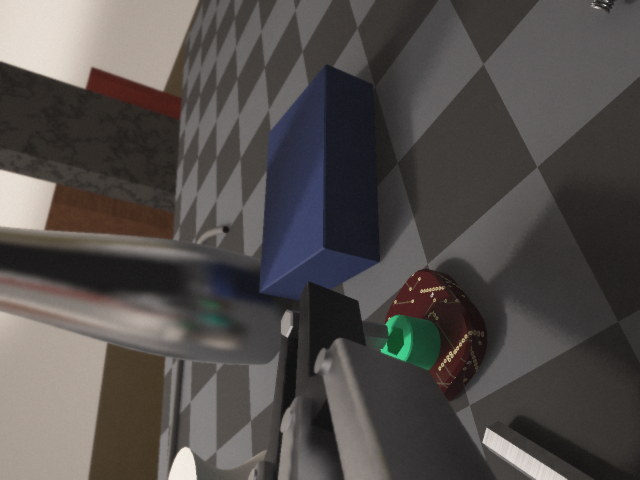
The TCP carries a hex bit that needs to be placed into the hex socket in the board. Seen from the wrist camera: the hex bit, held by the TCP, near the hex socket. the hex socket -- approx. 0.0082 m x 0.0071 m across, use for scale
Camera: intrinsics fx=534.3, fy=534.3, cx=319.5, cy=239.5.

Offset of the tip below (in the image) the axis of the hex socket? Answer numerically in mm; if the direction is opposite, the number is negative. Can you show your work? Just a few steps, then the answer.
Tip at (382, 336), hex socket at (395, 340)
Gap along the axis ≈ 3.2 mm
Pushed straight in, it lands at (391, 337)
Its miss has a component of 2.4 px up in the image
Scale that way ≈ 3.51 px/mm
Offset = 2.4 / 3.51 = 0.7 mm
Answer: -0.7

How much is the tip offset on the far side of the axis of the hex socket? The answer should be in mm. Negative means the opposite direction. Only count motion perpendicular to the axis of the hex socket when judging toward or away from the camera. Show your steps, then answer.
Tip at (382, 336), hex socket at (395, 340)
Gap along the axis ≈ 3.2 mm
Pushed straight in, it lands at (391, 337)
Its miss has a component of 3.8 px farther from the camera
Scale that way ≈ 2.1 px/mm
Offset = 3.8 / 2.1 = 1.8 mm
Answer: 1.8

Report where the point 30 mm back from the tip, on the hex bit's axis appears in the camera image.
(288, 323)

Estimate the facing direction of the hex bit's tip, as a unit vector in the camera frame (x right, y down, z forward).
[0.88, 0.19, 0.43]

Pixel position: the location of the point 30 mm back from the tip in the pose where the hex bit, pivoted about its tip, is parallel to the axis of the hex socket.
(289, 320)
